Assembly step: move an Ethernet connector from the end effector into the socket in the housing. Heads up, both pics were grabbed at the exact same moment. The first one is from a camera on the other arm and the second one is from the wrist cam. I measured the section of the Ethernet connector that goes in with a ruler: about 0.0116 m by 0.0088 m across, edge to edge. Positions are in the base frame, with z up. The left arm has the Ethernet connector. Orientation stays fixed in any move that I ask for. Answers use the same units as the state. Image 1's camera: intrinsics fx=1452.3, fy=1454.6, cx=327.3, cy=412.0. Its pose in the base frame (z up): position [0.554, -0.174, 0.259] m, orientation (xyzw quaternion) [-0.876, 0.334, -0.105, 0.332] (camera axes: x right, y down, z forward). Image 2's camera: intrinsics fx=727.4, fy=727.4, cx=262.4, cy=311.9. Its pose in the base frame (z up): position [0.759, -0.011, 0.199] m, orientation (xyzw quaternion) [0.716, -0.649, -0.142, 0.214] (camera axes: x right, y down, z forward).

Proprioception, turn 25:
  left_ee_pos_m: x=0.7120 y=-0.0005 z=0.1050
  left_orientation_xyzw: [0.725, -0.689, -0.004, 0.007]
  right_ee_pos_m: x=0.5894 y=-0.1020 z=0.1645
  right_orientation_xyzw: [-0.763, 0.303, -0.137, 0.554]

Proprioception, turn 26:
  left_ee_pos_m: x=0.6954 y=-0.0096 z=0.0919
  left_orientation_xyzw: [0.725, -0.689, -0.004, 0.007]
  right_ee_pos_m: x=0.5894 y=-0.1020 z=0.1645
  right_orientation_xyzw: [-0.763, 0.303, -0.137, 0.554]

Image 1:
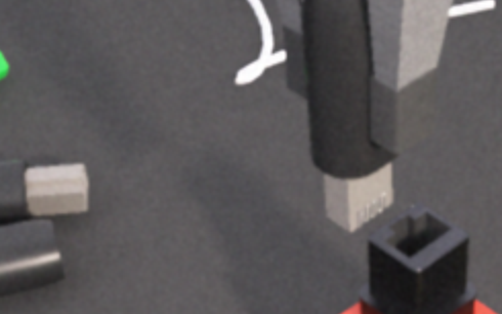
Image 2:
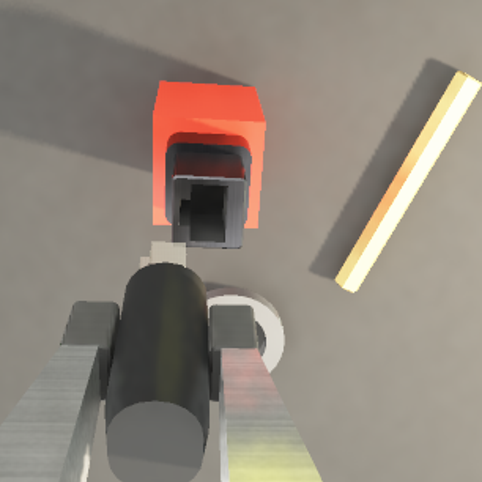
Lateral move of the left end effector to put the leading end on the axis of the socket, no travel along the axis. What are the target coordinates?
x=0.7046 y=-0.0167 z=0.0919

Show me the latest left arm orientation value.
[0.725, -0.689, -0.004, 0.007]

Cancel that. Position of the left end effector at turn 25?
x=0.7120 y=-0.0005 z=0.1050
